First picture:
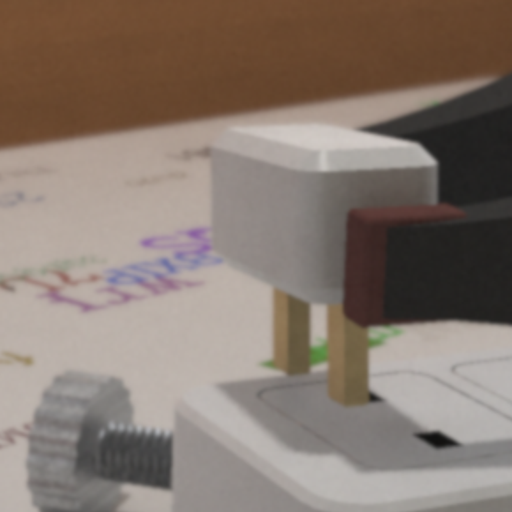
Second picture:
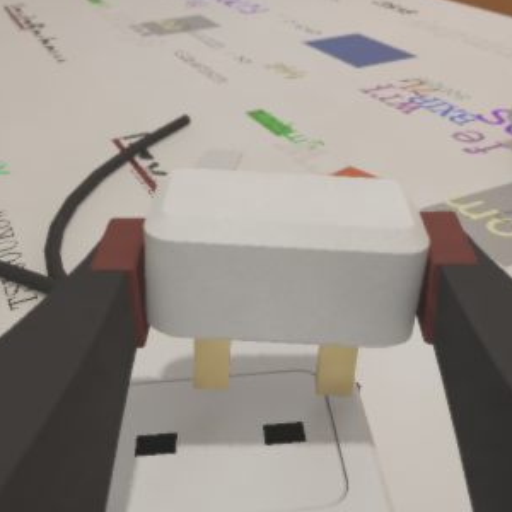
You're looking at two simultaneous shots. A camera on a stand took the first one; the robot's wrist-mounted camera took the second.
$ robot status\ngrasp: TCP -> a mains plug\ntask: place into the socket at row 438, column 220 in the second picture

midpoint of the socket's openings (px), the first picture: [398, 416]
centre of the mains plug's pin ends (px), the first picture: [318, 386]
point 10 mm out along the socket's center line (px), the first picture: [402, 353]
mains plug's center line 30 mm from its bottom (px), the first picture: [318, 193]
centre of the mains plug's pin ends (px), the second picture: [272, 386]
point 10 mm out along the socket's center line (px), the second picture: [217, 394]
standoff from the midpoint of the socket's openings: 3 mm
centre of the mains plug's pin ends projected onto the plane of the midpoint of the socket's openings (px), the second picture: [272, 398]
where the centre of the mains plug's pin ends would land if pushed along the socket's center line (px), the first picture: [318, 404]

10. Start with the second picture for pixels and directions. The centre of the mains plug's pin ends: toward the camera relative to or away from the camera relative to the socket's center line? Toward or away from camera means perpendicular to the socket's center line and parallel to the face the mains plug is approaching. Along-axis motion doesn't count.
away

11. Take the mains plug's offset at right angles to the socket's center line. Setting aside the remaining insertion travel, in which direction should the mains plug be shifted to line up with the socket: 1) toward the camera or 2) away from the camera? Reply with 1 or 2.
1

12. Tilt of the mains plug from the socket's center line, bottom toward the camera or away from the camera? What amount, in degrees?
0°

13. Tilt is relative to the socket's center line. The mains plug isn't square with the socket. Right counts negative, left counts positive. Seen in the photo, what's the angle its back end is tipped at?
-5°

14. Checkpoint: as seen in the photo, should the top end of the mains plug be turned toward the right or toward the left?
left

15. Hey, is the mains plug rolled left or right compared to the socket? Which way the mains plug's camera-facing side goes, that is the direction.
left

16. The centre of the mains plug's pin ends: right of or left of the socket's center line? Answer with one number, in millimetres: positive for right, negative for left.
10

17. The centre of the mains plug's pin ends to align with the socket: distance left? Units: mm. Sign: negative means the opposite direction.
10

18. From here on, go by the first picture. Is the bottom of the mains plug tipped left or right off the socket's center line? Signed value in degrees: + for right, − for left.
3

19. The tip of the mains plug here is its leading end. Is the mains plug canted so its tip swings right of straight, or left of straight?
Right
